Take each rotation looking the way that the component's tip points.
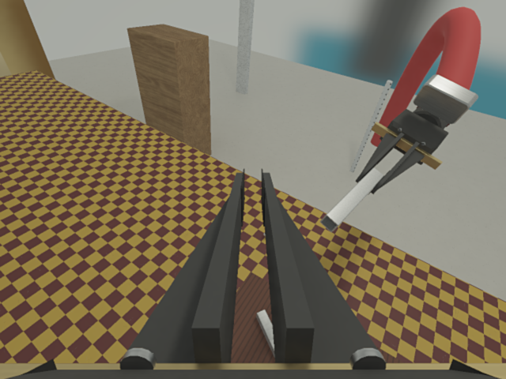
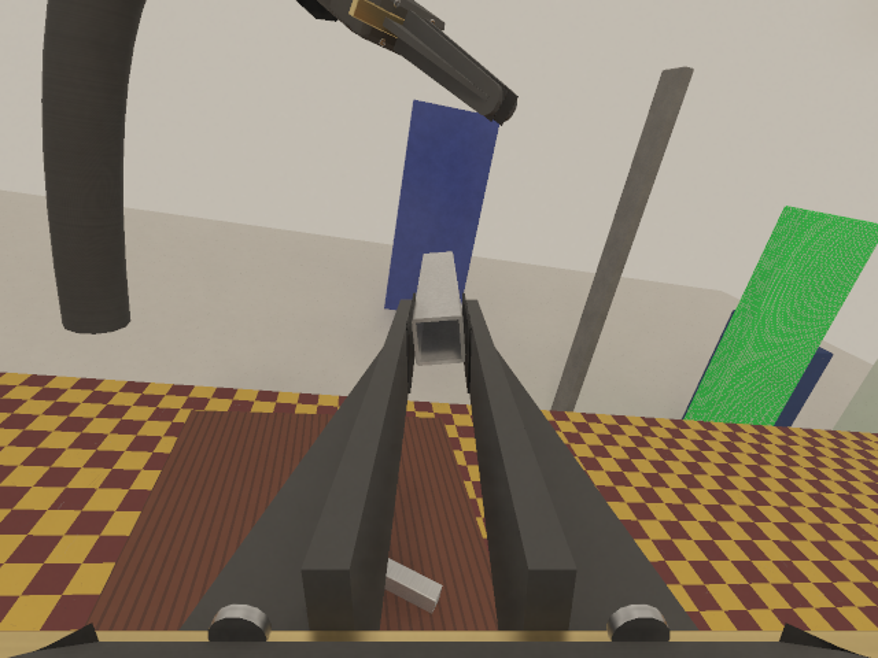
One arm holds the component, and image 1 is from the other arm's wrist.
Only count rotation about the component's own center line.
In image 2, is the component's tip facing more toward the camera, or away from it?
away
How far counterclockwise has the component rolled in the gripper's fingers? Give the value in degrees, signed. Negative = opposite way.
5
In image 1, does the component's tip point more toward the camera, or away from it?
toward
